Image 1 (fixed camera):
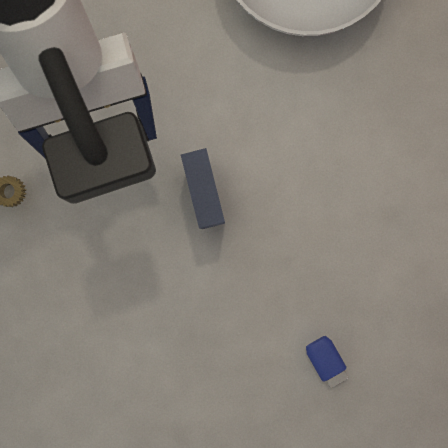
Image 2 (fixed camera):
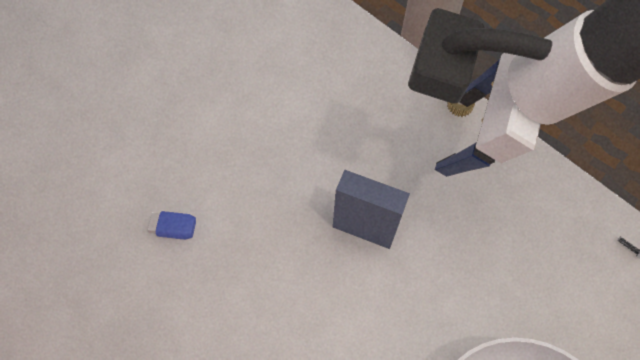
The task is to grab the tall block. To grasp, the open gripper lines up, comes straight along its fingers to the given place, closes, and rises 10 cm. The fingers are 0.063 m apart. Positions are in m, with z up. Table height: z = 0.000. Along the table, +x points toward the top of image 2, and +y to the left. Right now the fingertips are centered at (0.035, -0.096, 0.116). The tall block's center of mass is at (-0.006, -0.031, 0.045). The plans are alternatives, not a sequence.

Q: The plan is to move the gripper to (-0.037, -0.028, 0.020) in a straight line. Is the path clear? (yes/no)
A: no

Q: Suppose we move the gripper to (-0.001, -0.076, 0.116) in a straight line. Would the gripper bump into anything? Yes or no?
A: No

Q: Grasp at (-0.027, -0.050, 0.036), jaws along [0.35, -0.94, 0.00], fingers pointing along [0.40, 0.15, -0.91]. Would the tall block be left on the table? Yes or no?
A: Yes

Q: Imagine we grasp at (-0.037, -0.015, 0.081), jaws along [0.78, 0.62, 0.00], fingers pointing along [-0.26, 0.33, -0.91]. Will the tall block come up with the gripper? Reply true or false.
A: false

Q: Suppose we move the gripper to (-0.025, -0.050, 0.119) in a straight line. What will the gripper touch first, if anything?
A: Nothing

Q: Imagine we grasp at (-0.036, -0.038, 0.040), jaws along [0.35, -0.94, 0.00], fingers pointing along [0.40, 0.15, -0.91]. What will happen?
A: A finger catches its edge, and pushes it aside.
